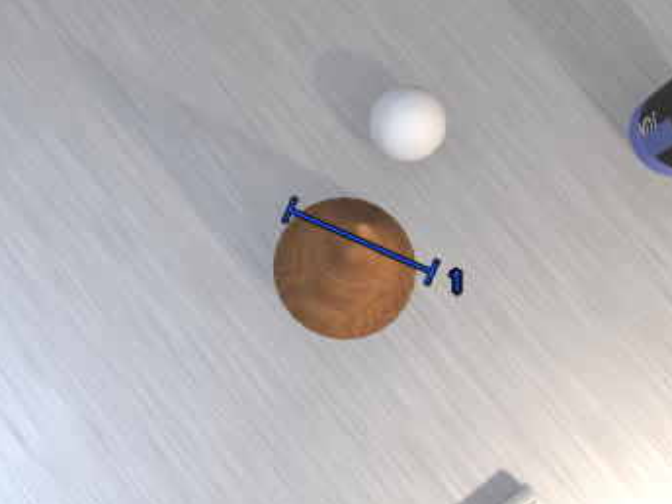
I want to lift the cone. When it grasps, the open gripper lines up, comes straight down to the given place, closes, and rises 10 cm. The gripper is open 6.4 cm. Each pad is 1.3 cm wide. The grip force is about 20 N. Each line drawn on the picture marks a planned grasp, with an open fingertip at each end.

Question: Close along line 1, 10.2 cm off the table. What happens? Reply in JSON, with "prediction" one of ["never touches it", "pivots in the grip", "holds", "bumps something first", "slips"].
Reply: {"prediction": "holds"}
